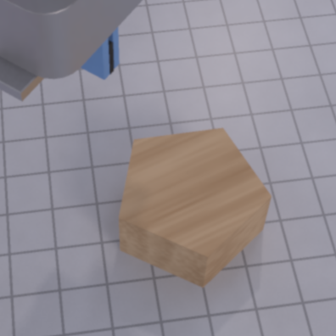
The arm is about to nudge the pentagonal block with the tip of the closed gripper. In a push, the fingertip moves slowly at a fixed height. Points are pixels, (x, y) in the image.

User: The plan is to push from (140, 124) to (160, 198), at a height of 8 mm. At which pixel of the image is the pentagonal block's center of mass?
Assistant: (189, 203)

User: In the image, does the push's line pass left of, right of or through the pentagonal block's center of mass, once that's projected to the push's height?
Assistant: Left of it

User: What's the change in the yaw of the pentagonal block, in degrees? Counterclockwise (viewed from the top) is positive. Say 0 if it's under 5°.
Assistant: 30
